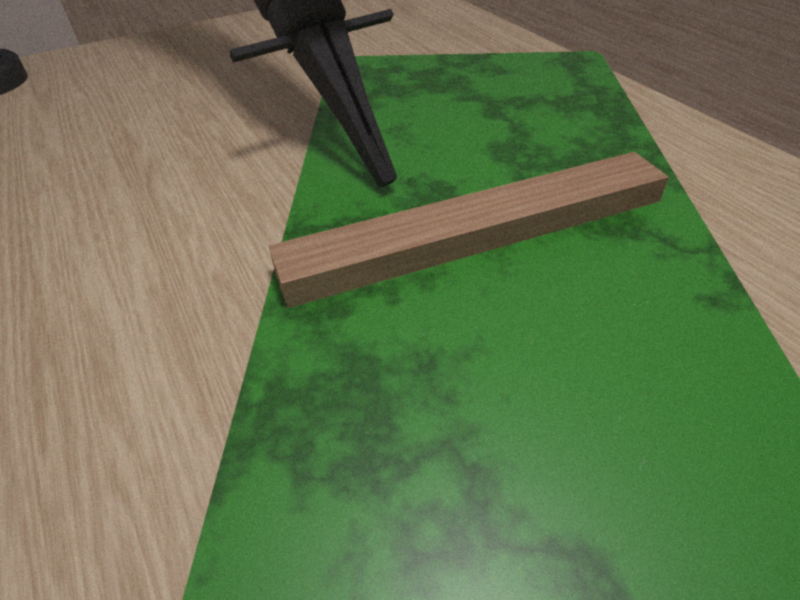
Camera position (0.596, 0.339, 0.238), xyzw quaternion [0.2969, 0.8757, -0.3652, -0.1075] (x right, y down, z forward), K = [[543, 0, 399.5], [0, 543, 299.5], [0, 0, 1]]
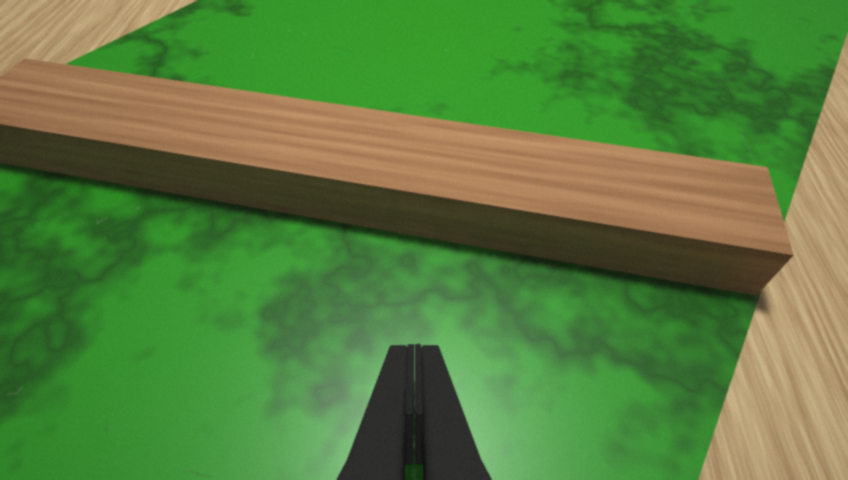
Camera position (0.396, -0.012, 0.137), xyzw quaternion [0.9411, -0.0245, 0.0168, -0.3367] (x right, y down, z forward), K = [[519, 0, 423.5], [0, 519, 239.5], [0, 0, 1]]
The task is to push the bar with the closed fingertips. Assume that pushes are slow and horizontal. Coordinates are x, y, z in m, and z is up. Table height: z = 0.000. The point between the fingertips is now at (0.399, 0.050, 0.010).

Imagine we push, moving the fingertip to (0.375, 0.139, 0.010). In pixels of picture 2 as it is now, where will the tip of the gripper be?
(340, 144)

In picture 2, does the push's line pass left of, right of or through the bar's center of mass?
Through it

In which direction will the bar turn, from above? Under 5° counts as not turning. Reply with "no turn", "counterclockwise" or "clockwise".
no turn

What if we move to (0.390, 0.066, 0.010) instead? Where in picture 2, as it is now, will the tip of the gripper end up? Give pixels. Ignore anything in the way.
(380, 312)

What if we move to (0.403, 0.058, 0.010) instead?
(427, 333)

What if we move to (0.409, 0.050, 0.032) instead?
(458, 318)

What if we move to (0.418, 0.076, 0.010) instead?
(473, 279)
